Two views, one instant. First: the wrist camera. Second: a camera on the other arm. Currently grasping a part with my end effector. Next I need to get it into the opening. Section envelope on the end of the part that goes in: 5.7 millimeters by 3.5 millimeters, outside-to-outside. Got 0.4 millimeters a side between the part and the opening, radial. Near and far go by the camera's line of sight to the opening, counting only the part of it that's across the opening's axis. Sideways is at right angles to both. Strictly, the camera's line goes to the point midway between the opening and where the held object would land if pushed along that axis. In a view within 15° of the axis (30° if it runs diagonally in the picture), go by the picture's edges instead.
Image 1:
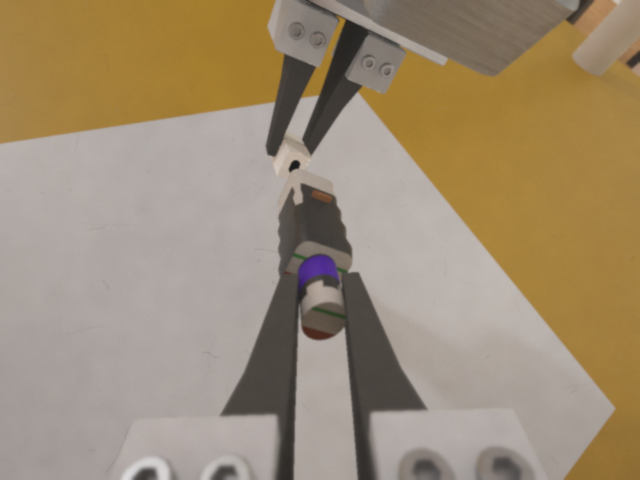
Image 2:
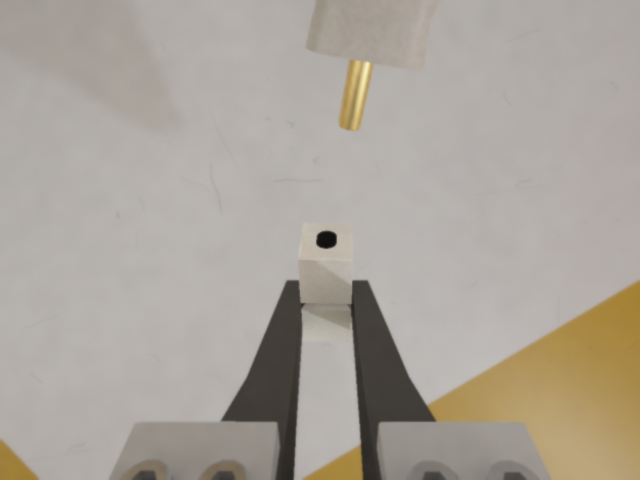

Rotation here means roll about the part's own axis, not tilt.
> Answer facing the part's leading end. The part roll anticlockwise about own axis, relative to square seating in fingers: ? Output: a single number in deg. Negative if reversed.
+26.3

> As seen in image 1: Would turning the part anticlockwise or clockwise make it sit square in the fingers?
anticlockwise

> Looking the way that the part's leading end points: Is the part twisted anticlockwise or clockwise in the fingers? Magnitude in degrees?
clockwise, 26.3°
